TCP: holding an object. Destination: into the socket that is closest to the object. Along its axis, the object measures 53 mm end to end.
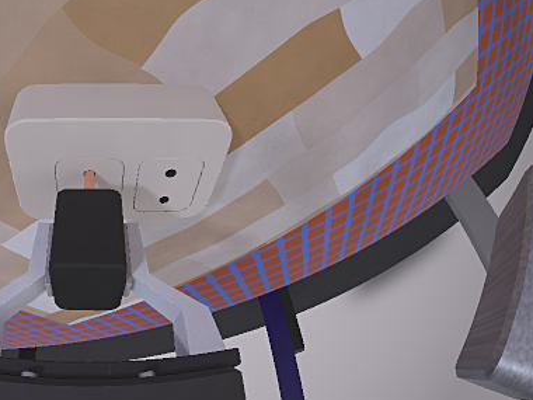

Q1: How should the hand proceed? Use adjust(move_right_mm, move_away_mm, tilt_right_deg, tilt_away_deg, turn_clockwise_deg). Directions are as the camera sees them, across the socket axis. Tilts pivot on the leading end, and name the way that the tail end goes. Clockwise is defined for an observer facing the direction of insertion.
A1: adjust(0.0, 0.9, 1, 4, 0)
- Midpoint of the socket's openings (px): (89, 188)
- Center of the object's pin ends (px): (89, 188)
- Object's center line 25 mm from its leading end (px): (88, 230)
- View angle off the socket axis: 48°
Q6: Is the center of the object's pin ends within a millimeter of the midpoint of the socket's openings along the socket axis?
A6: Yes
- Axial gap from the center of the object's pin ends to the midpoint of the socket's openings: 1 mm
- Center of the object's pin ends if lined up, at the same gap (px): (89, 189)
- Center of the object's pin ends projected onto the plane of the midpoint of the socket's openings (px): (89, 187)
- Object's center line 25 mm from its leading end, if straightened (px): (89, 233)
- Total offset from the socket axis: 1 mm
